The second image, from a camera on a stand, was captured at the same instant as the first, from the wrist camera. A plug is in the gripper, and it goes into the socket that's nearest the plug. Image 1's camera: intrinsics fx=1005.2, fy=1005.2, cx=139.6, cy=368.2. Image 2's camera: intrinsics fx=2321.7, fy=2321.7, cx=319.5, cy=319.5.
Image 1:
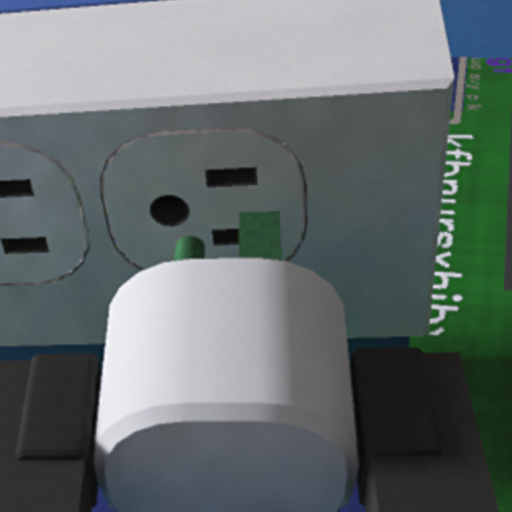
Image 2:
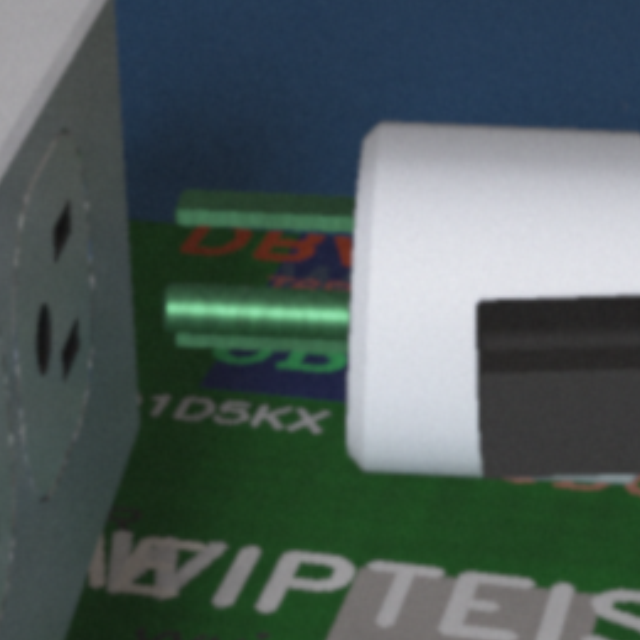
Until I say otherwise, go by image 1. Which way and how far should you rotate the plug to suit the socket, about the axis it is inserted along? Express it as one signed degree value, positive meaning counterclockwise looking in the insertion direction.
+4°
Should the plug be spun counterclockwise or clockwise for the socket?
Counterclockwise
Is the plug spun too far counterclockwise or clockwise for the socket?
Clockwise
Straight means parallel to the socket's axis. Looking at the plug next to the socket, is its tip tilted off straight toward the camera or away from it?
Its tip is tilted off toward the camera.
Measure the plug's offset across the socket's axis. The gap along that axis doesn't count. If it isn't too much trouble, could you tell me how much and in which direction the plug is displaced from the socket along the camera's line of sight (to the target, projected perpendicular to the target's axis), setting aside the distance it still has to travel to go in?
2 mm toward the camera
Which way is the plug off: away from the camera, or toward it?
toward
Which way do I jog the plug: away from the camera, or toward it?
away
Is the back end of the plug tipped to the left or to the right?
right
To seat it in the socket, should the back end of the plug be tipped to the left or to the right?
left
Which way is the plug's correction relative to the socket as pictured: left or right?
Left
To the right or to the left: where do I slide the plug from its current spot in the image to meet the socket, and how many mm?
To the left, 4 mm
